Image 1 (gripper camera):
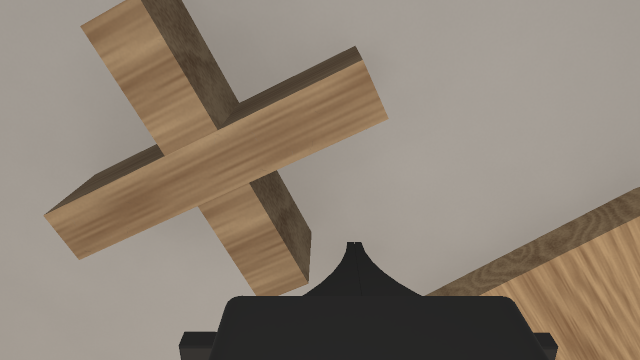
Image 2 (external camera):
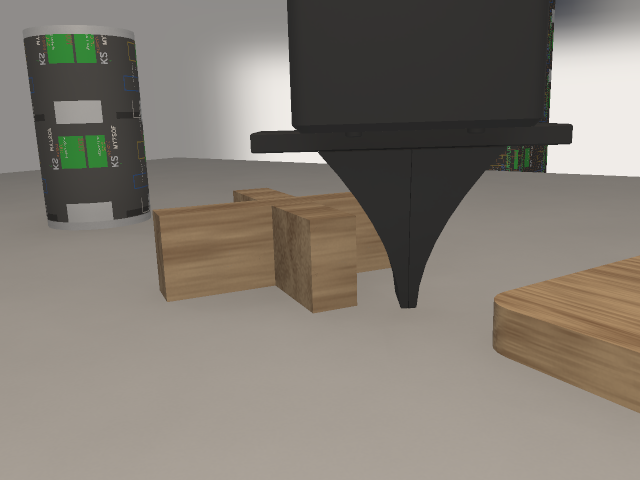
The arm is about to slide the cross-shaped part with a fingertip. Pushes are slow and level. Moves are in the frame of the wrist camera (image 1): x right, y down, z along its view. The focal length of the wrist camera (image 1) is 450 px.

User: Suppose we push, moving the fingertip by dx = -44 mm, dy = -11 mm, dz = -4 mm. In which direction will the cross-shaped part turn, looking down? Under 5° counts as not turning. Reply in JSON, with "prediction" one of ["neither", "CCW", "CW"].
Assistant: {"prediction": "CW"}
